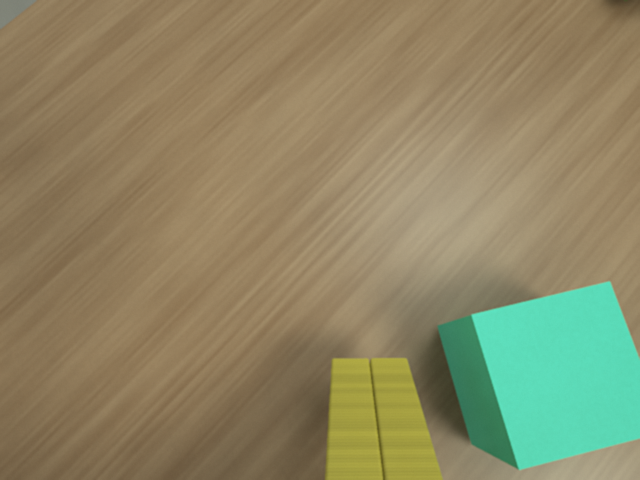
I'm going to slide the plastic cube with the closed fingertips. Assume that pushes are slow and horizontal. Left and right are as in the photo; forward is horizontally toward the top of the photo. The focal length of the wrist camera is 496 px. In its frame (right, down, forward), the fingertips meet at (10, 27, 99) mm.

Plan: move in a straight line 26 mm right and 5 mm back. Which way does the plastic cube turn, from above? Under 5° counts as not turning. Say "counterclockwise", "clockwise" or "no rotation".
counterclockwise
